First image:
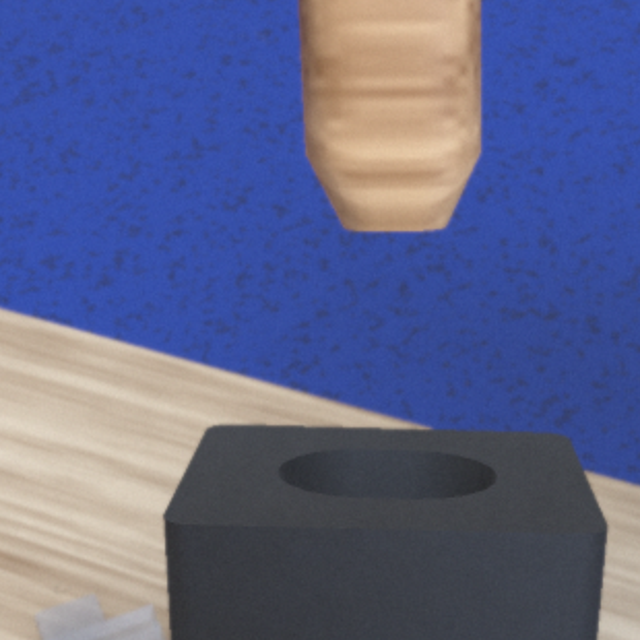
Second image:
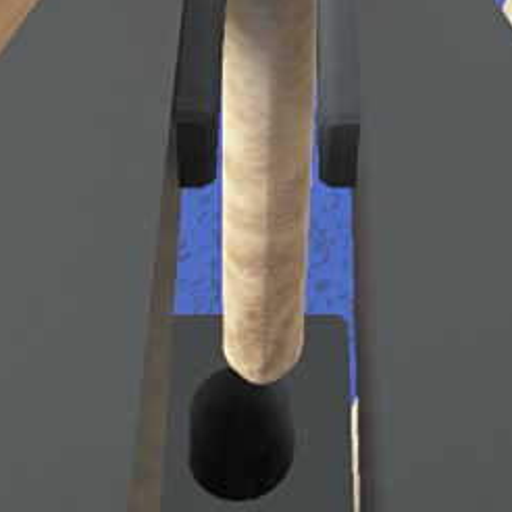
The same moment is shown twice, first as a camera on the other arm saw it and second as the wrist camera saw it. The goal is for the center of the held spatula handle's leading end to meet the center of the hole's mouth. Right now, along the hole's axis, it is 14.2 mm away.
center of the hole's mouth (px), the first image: (388, 472)
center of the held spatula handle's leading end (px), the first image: (395, 226)
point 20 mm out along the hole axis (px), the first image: (394, 119)
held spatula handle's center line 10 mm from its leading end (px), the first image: (390, 35)
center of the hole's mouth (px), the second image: (241, 430)
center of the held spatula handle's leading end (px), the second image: (262, 353)
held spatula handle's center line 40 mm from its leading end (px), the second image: (270, 41)
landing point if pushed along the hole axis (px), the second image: (261, 431)
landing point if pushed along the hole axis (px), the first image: (390, 464)

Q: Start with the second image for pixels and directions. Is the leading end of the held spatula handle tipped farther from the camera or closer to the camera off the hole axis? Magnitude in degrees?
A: closer, 2.6 degrees

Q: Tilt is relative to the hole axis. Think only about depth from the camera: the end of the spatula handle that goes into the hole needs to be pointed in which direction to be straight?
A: Away from the camera

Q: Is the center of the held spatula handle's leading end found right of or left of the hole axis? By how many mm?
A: right, 1.9 mm

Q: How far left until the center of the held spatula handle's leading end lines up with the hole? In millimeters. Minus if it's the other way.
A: 1.9
